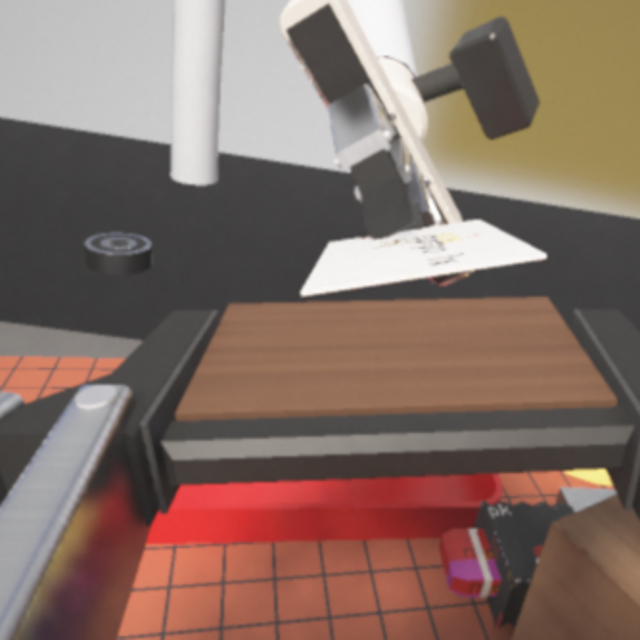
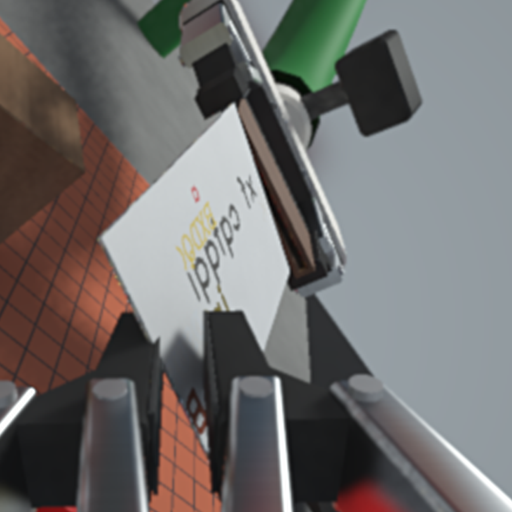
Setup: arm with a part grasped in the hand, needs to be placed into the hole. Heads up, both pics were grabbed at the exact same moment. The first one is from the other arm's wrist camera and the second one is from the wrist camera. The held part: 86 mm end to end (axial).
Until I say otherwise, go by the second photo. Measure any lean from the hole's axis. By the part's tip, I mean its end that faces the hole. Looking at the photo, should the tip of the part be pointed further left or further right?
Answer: It should be pointed further left.
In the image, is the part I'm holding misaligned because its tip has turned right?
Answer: Yes
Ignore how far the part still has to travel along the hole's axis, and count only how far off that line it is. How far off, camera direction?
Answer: 7.8 mm too close to the camera.
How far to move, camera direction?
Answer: 7.8 mm away from the camera.
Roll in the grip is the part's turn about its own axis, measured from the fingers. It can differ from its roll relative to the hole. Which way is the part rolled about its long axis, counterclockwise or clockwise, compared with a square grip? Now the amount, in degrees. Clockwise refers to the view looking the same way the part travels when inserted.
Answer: 22 degrees counterclockwise
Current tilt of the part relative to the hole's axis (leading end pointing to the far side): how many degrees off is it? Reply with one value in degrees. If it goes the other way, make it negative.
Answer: -5
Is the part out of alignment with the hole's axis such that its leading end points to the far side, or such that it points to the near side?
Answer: Near side
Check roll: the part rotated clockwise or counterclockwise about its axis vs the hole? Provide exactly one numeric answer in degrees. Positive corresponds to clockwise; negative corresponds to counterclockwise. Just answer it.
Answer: +8
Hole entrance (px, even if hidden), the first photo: (391, 317)
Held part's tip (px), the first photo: (424, 275)
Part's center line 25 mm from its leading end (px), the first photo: (416, 258)
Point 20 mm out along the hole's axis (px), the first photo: (387, 278)
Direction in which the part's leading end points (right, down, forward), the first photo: [0.05, 0.24, -0.97]
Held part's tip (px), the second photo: (262, 193)
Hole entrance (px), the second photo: (269, 200)
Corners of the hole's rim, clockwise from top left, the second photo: (228, 126), (234, 123), (305, 267), (299, 269)
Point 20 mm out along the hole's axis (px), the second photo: (269, 221)
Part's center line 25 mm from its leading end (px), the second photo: (243, 228)
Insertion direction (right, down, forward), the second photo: [0.12, -0.50, 0.86]
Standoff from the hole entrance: 17.3 mm
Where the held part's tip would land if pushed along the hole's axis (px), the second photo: (263, 177)
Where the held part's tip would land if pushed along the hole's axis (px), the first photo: (432, 308)
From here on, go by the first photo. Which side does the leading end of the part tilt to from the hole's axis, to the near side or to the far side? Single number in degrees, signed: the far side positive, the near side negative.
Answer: -11
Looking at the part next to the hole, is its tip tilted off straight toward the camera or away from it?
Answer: Its tip is tilted off toward the camera.
